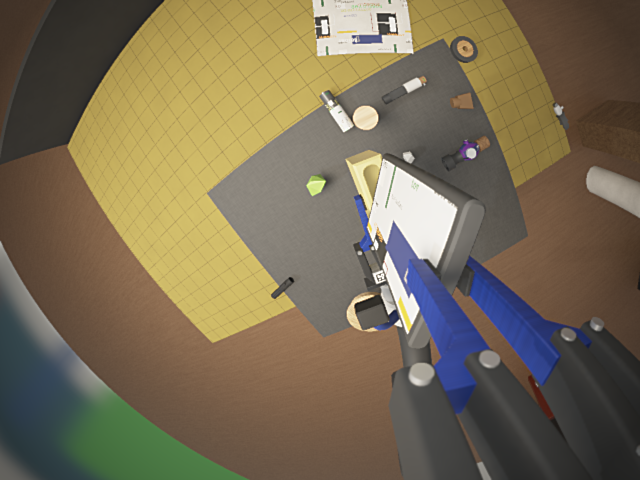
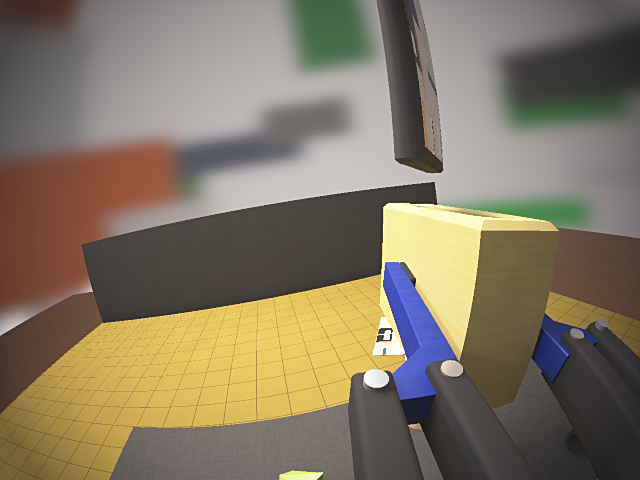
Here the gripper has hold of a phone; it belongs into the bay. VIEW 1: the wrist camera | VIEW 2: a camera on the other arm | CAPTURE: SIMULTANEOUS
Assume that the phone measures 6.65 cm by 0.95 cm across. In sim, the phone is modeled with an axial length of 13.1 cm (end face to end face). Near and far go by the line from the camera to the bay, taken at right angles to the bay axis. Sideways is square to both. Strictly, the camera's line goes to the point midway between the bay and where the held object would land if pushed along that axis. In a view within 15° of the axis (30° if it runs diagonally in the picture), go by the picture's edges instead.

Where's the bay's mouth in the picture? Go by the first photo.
(383, 203)

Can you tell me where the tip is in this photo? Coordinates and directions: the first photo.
(379, 193)

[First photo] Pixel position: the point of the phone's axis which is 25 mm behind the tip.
(386, 202)

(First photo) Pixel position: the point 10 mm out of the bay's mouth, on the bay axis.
(386, 206)

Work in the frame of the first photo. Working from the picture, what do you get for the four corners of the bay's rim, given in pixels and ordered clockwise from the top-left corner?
(361, 168), (377, 162), (402, 235), (387, 241)

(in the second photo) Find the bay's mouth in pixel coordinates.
(445, 208)

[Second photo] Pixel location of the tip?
(425, 169)

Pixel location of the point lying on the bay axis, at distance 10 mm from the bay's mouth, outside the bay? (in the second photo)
(446, 180)

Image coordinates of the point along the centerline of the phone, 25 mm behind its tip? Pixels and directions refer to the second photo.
(421, 109)

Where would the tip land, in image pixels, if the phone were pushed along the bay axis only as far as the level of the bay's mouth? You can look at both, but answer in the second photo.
(425, 206)

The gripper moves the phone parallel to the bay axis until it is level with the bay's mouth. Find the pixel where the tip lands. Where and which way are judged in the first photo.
(375, 189)

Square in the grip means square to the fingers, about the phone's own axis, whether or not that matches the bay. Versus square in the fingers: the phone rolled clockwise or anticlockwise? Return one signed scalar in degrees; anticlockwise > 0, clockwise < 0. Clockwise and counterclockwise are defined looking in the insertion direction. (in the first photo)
-11.3

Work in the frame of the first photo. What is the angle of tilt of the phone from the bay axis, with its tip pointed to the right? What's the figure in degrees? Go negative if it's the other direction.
+1.7

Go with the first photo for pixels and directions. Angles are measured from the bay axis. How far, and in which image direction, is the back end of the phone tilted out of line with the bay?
1.7° to the left

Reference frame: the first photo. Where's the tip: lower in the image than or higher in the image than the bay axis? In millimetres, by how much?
12.3 mm higher

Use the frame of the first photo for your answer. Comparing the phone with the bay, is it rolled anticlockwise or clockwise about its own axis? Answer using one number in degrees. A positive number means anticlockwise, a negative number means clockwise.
-31.9

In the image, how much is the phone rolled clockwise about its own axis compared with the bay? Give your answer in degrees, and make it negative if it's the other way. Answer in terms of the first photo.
+31.9

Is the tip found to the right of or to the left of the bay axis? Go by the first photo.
Left

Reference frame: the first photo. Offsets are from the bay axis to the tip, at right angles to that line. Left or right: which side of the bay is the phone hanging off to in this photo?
left

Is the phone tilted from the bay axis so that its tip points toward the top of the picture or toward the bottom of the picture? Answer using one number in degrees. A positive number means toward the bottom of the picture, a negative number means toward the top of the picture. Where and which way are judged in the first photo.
-1.6

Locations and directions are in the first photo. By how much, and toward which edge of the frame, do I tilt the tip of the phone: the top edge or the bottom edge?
1.6° toward the bottom edge

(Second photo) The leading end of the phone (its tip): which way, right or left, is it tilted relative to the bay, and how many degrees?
Right, 1.7°

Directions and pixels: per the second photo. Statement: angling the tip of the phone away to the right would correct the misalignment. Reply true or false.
false

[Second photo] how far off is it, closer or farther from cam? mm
farther, 12.0 mm

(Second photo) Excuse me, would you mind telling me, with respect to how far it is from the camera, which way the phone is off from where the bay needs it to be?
Too far from the camera
